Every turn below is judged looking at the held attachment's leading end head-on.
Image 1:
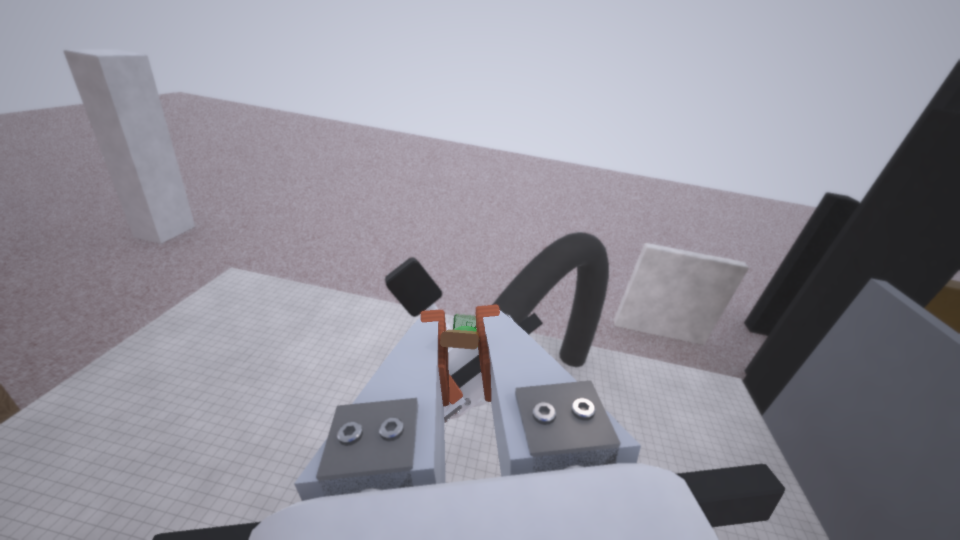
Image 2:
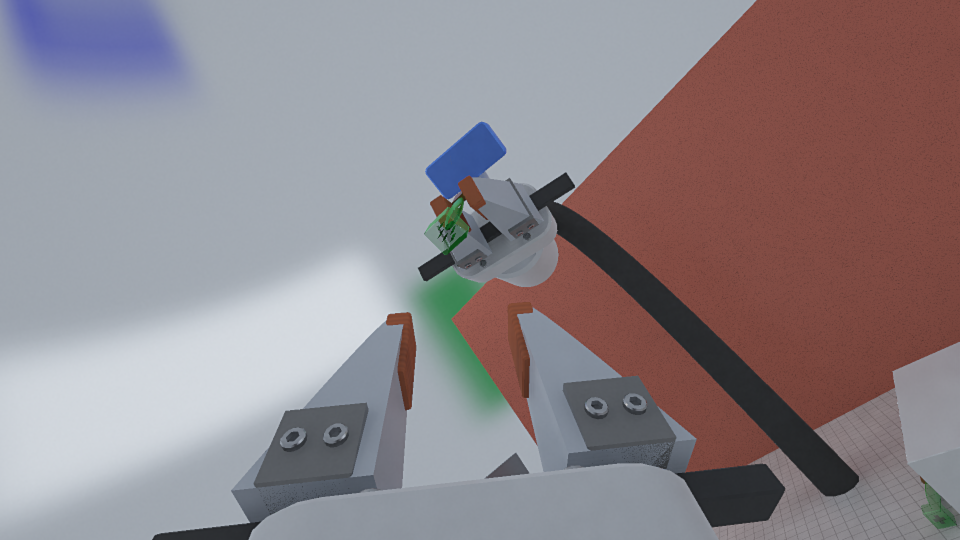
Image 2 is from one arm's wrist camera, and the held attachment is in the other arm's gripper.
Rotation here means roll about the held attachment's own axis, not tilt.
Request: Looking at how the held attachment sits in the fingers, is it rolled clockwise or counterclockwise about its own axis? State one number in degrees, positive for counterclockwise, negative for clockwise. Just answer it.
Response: 10
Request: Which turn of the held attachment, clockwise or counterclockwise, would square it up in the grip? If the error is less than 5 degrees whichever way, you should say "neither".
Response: Clockwise
